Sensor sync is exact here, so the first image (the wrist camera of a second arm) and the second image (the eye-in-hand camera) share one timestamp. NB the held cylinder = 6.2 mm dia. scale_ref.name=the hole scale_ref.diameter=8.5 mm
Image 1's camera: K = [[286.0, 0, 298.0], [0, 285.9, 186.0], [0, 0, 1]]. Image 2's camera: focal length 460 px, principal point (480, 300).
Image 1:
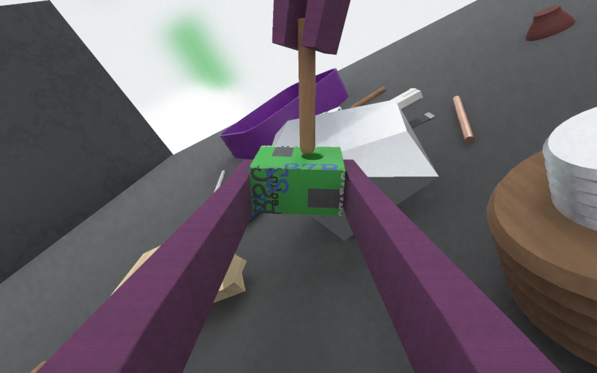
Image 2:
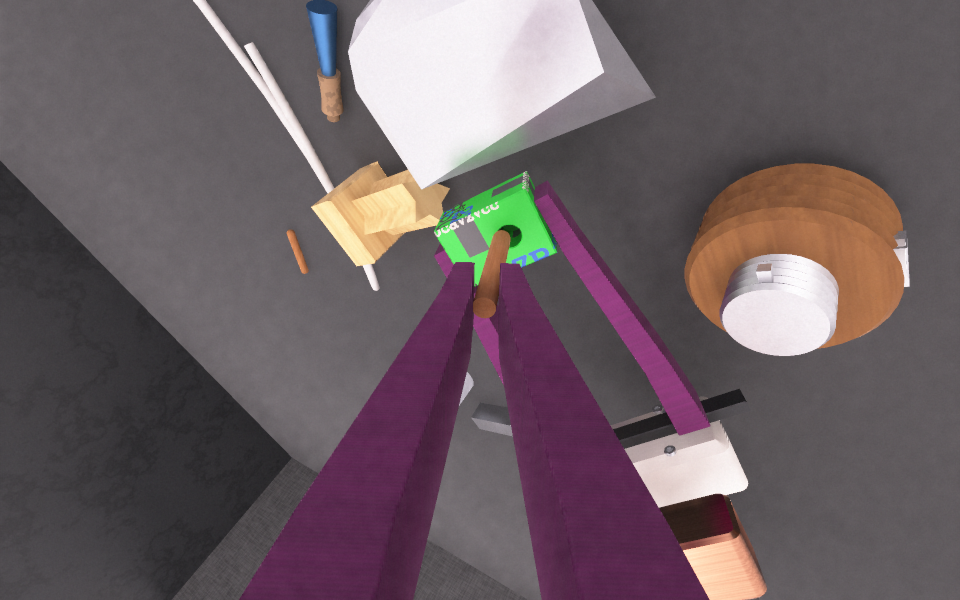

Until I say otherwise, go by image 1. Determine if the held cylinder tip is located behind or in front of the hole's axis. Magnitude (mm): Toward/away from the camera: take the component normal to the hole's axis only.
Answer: behind, 1.4 mm
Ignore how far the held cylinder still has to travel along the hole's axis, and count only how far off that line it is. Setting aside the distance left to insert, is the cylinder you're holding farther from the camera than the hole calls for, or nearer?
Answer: Farther
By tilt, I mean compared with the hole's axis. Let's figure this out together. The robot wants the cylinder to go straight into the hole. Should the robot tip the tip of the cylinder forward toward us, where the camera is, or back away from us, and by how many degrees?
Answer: Back away from us, 2 degrees.
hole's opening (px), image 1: (312, 156)
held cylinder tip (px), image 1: (307, 154)
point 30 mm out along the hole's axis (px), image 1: (314, 76)
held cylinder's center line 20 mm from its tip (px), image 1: (307, 103)
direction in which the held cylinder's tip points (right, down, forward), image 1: [0.02, 0.92, 0.40]
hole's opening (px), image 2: (509, 236)
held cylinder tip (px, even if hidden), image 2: (502, 235)
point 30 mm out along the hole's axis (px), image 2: (504, 279)
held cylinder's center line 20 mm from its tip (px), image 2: (495, 261)
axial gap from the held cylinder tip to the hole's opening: 0.2 mm
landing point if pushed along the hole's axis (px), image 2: (502, 235)
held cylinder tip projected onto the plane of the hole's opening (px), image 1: (307, 154)
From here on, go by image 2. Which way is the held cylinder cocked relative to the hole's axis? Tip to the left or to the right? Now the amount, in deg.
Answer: right, 2 degrees
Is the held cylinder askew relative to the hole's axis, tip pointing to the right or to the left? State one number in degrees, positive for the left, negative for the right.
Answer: -2
